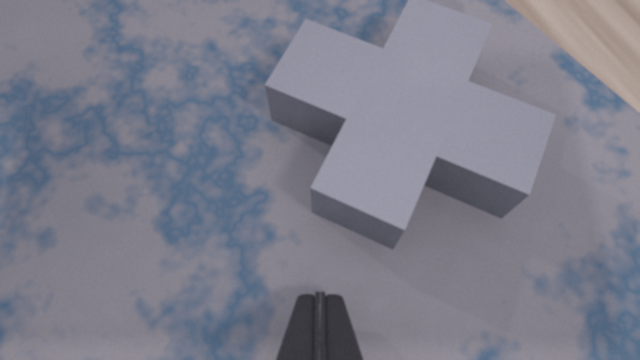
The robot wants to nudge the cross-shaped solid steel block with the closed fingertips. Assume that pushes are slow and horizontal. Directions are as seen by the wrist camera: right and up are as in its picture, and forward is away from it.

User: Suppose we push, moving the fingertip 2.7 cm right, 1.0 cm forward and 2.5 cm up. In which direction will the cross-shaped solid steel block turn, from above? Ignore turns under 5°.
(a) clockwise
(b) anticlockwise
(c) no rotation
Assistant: b

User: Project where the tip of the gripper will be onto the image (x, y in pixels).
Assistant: (413, 208)

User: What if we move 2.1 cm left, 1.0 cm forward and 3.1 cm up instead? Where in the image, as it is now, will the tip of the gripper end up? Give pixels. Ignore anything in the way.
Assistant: (246, 187)
